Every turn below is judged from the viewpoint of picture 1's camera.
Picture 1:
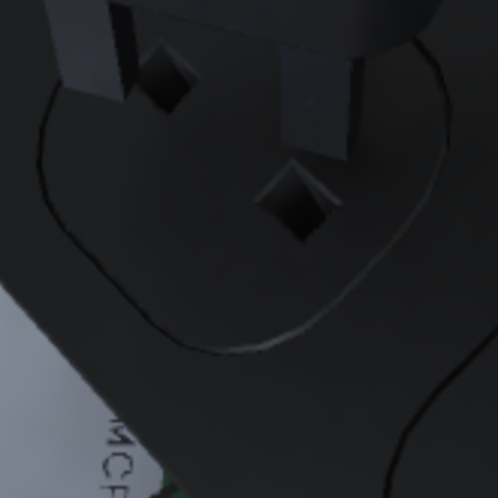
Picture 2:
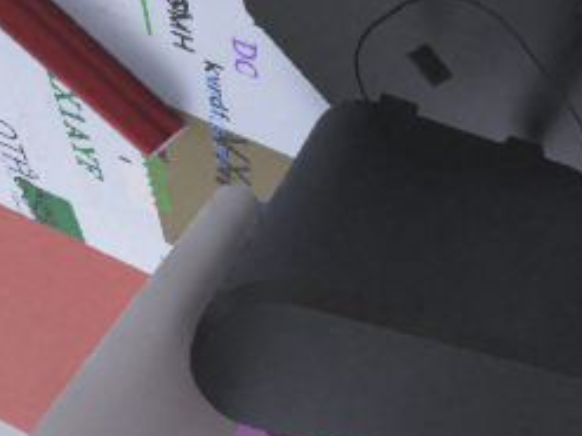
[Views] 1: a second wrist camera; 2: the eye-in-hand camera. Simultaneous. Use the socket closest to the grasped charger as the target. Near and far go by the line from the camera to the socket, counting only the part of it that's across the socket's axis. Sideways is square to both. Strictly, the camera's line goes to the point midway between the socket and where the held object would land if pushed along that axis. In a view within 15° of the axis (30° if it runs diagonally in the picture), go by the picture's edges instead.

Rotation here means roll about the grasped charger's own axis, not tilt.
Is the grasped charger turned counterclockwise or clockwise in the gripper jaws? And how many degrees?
23 degrees clockwise
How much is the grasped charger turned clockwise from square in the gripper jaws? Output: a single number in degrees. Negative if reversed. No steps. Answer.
23
